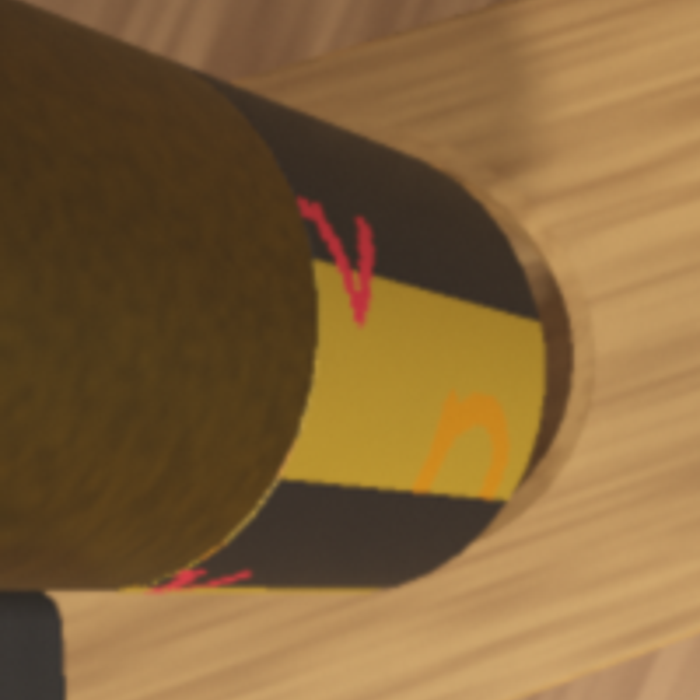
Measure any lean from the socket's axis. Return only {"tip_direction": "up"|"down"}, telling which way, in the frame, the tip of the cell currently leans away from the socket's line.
{"tip_direction": "down"}
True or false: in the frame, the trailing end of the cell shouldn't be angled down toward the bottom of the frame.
False
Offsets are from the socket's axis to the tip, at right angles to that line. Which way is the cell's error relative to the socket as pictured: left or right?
Right
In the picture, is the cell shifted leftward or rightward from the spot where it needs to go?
It's shifted rightward.
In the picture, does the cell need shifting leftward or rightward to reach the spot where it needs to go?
It needs shifting leftward.
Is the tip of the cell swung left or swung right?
It's swung right.
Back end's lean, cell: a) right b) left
b
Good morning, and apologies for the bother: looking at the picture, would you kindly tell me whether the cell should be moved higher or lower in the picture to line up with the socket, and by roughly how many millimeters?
Higher, by 2.9 mm
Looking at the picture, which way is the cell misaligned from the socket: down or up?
Down
